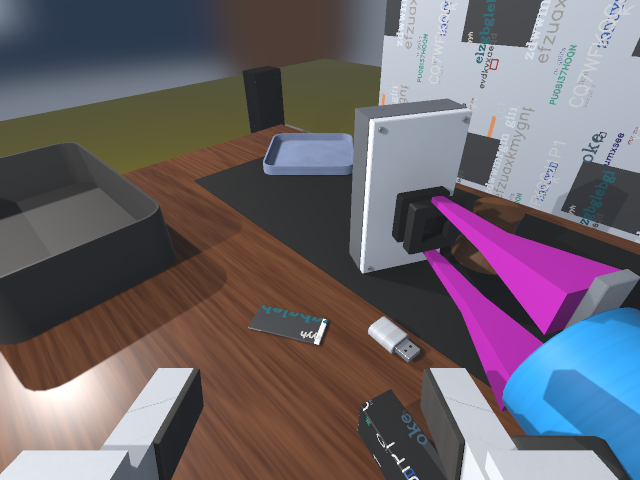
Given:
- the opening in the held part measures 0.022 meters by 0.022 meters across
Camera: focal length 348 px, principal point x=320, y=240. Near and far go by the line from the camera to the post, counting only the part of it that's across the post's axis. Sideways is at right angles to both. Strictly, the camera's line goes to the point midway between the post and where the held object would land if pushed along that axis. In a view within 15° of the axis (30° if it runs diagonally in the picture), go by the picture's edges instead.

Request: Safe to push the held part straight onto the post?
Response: Yes. It's lined up and straight, so slide it straight on.
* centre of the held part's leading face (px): x=429, y=222
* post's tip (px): x=429, y=223
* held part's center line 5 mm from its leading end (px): x=433, y=225
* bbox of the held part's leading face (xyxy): [402, 194, 458, 248]
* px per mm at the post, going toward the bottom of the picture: 1.3
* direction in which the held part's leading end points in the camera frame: [-0.28, -0.56, 0.78]
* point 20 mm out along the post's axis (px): x=443, y=238
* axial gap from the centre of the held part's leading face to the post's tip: 0 mm
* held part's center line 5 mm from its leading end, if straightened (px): x=433, y=225
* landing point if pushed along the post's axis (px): x=429, y=221
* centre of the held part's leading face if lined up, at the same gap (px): x=429, y=224
